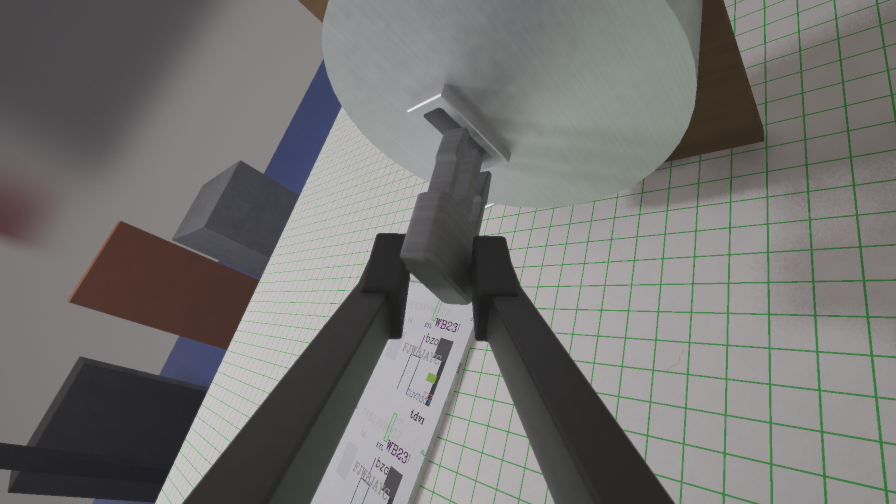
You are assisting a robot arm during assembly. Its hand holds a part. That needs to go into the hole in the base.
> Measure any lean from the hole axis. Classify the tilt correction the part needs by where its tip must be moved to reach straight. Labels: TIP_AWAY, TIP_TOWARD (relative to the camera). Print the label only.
TIP_TOWARD
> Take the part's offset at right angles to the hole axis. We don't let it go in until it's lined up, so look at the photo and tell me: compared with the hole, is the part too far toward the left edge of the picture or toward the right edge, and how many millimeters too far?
Toward the right edge, 4.8 mm
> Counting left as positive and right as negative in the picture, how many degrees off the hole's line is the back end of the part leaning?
-2.6°
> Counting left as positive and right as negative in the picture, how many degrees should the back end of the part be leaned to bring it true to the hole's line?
2.6°
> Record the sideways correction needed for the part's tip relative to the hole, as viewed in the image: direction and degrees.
Right, 2.6°
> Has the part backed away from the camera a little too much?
Yes
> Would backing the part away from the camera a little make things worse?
Yes
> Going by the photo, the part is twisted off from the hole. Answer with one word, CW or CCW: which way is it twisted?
CW
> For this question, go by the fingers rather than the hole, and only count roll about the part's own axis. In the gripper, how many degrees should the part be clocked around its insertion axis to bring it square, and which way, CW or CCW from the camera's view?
26.5° CW
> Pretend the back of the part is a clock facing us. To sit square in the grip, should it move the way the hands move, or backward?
It should move the way the hands move, 26.5°.
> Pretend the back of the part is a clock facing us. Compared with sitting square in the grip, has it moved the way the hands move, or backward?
It has moved backward, 26.5°.
